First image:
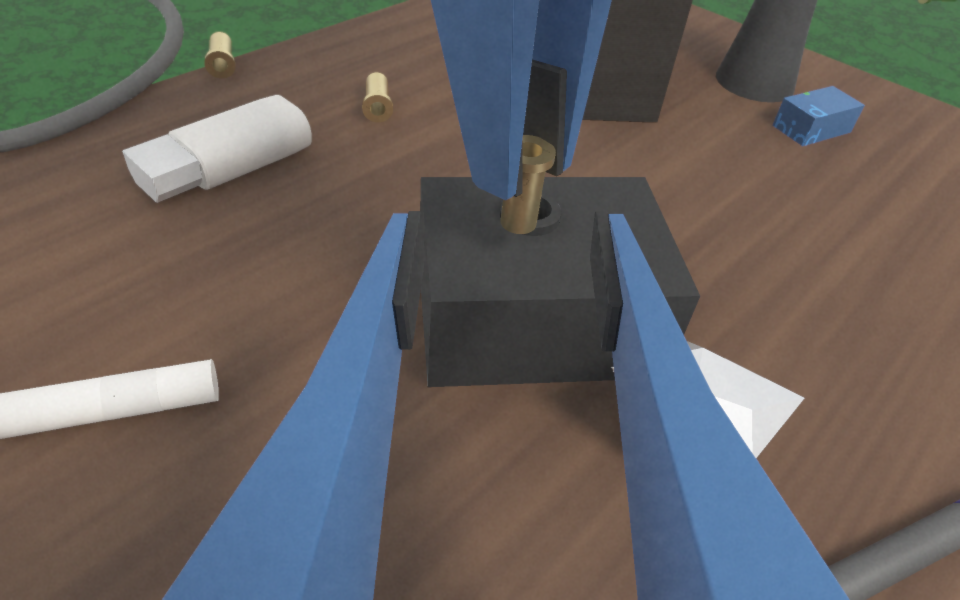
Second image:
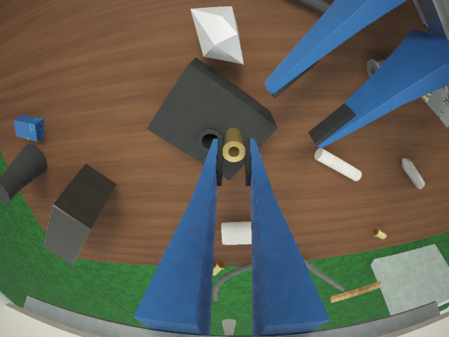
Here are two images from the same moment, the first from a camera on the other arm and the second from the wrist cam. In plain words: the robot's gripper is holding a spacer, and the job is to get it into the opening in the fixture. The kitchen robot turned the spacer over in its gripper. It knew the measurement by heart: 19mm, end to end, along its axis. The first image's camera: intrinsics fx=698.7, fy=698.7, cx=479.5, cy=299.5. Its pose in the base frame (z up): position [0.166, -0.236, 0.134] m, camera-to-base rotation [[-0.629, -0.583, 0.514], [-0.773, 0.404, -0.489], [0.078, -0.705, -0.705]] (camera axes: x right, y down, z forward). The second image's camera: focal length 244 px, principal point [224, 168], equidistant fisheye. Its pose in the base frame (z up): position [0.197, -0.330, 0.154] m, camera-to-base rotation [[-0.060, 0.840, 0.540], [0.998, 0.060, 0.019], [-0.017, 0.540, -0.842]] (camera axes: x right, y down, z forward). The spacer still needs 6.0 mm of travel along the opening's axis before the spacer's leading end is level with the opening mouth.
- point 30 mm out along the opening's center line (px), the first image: [549, 93]
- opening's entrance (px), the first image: [531, 207]
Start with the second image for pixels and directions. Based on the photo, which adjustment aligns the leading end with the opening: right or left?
left
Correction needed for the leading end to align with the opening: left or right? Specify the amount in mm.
left, 12.1 mm
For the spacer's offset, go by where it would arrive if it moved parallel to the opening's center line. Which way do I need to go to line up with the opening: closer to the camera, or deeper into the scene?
Deeper into the scene.
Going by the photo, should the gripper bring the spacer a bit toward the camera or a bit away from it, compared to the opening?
A bit away from the camera, 7.9 mm.
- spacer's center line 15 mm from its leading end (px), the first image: [526, 165]
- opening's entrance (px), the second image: [210, 141]
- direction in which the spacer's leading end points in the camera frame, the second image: [0.02, -0.54, 0.84]
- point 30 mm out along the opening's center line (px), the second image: [206, 171]
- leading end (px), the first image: [518, 222]
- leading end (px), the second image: [233, 134]
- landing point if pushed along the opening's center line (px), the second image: [233, 130]
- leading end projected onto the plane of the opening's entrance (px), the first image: [515, 243]
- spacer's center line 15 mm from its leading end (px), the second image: [233, 148]
